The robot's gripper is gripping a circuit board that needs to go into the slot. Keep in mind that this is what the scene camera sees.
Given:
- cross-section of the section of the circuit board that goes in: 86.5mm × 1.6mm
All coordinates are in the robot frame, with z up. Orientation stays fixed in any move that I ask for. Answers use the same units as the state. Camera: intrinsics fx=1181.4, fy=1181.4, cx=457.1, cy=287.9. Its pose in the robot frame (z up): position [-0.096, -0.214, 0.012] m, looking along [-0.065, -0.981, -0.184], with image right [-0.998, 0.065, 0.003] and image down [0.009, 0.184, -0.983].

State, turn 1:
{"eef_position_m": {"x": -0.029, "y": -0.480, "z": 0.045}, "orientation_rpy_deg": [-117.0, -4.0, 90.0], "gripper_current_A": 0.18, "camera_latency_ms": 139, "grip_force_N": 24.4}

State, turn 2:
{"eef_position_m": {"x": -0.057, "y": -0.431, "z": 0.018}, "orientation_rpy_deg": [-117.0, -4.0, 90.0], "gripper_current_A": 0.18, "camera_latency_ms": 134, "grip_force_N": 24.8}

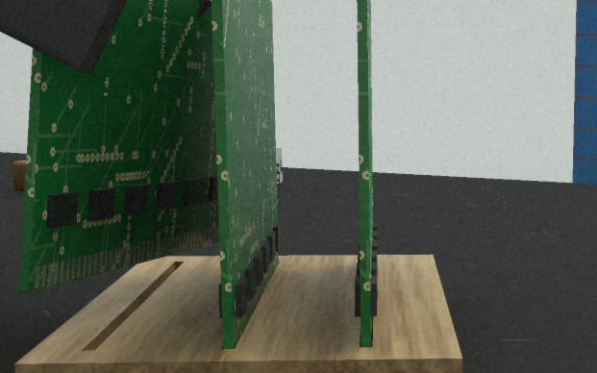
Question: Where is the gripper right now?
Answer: {"x": -0.057, "y": -0.431, "z": 0.018}
